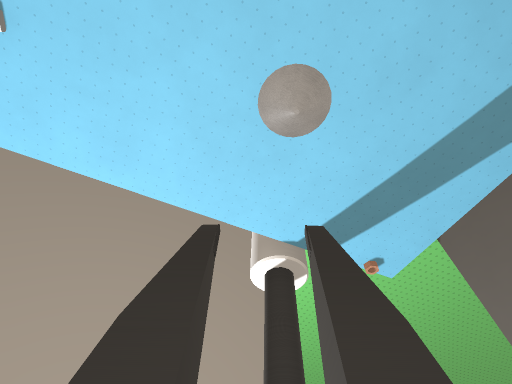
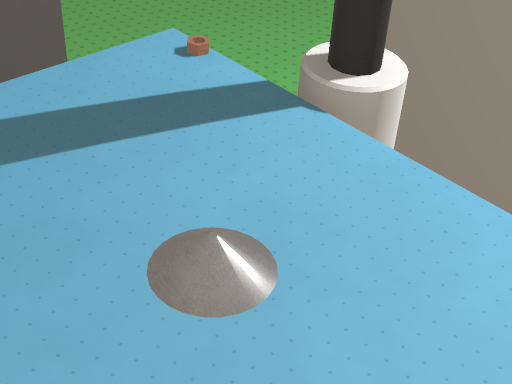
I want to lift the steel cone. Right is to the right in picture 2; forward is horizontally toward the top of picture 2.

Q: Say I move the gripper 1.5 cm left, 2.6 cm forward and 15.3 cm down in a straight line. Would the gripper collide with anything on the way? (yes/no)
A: no
